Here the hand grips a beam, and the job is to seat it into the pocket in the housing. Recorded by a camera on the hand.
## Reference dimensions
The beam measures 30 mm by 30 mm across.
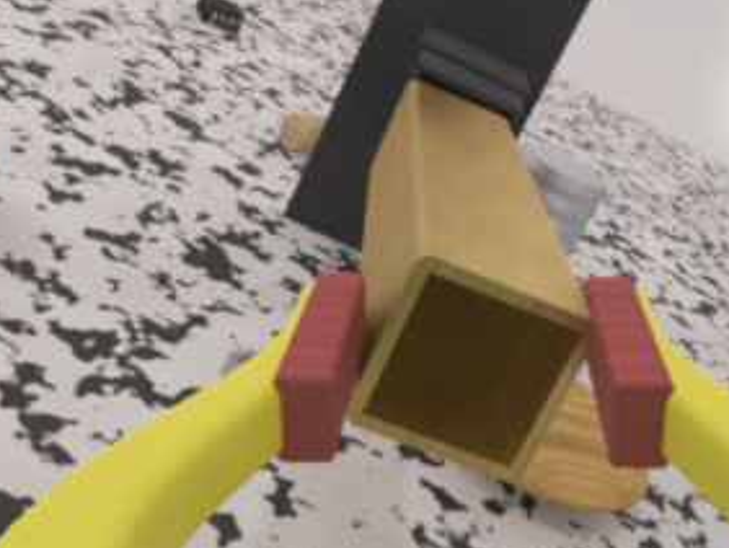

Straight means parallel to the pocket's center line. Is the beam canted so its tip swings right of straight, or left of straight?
Left
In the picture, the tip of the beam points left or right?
left
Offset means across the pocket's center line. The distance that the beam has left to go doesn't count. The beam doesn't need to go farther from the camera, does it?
Yes, it does.
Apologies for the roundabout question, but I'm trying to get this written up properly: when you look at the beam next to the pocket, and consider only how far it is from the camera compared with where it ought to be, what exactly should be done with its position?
Move it farther from the camera
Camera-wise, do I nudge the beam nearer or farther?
farther
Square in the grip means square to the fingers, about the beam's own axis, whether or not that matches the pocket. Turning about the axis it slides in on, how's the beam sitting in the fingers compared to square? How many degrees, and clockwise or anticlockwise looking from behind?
23.9 degrees clockwise
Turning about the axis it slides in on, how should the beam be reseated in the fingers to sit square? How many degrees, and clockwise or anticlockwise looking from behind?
23.9 degrees anticlockwise
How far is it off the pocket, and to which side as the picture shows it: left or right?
1.5 mm to the left
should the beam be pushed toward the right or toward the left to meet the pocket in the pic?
toward the right
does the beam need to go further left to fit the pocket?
no
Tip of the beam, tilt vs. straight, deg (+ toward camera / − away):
-1.8°
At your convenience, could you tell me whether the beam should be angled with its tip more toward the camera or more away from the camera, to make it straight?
Toward
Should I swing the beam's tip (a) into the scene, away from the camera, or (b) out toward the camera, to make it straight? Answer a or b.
b
